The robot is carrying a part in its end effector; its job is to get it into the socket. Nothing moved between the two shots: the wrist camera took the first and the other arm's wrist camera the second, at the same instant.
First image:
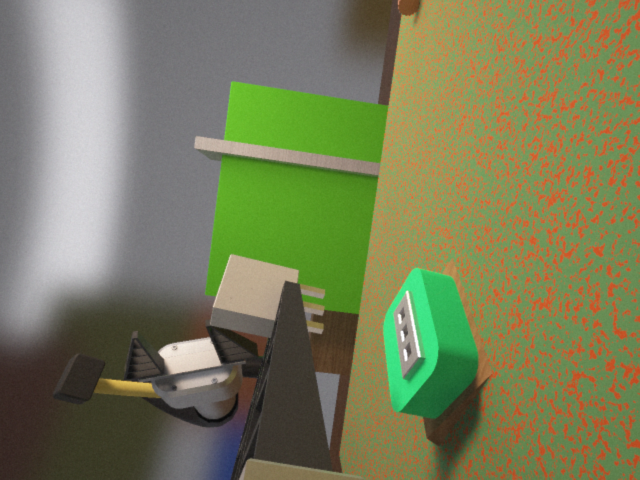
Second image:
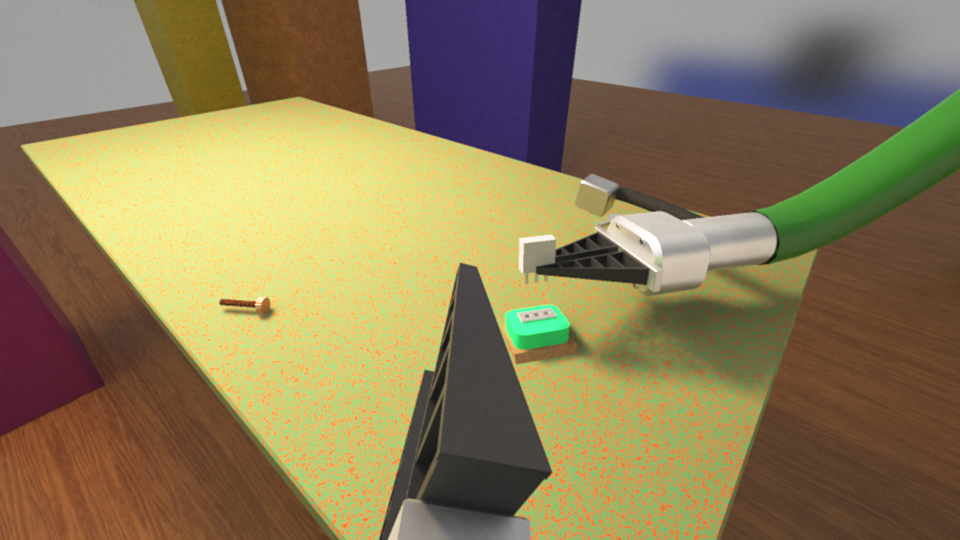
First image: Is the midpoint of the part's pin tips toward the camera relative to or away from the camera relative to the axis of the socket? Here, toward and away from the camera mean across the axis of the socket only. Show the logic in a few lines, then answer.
The first image: leading end at (323, 310), socket at (404, 332)
The second image: leading end at (536, 282), socket at (537, 314)
Let g be the gap along the axis, d the offset away from the first image's camera, and s the offset downward in the first image
s ≈ -1.1 mm
In the first image it looks 28.4 mm out along the axis: 0.92 g + 0.39 d = 28.4
In the second image it looks 24.5 mm out along the axis: 0.84 g - 0.5 d - 0.19 s = 24.5
Solving: g = 30.1 mm, d = 1.9 mm
Answer: away

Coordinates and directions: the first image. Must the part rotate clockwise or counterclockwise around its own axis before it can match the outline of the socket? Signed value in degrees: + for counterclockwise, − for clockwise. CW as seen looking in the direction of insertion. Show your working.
Across its leading end, its midline runs from (322, 331) to (324, 291)
Matched to the socket, that would run from (322, 331) to (324, 291)
So it's rolled about 0°
Answer: 0
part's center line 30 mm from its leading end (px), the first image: (238, 291)
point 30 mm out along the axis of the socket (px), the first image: (323, 314)
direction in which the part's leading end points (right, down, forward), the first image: [0.96, 0.24, 0.15]
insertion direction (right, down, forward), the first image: [0.96, 0.24, 0.15]
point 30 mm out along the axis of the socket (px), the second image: (538, 281)
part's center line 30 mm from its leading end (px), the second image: (537, 246)
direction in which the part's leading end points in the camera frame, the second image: [0.02, 0.89, 0.45]
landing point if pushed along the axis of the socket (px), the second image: (534, 315)
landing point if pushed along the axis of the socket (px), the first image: (402, 328)
